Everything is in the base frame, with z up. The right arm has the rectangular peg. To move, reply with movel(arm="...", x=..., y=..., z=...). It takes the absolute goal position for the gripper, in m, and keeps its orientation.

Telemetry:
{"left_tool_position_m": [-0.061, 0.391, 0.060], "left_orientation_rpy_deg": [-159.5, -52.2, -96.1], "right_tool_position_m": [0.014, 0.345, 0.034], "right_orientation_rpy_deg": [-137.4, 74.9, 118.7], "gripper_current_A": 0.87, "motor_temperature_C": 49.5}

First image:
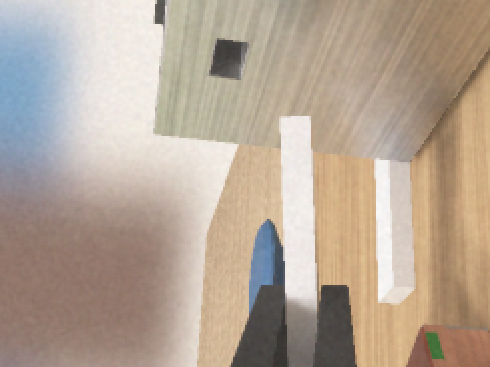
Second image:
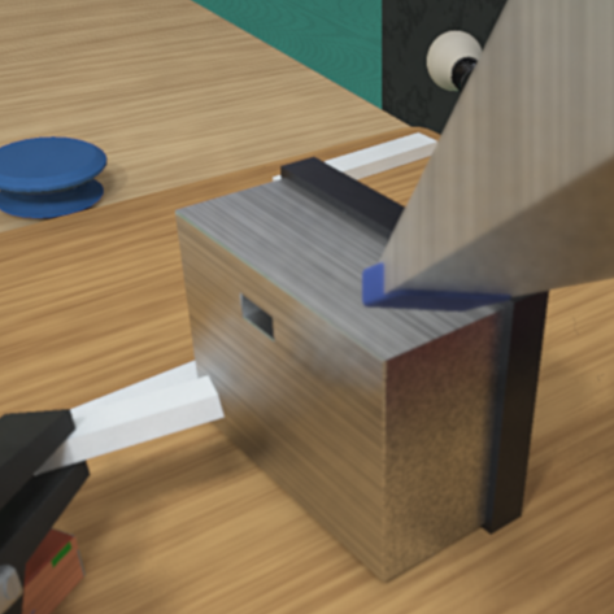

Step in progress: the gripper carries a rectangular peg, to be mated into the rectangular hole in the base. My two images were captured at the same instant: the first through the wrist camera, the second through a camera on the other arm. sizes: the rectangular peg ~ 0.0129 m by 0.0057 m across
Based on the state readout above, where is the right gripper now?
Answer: [0.014, 0.345, 0.034]

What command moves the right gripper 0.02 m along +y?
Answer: movel(arm="right", x=0.014, y=0.365, z=0.034)
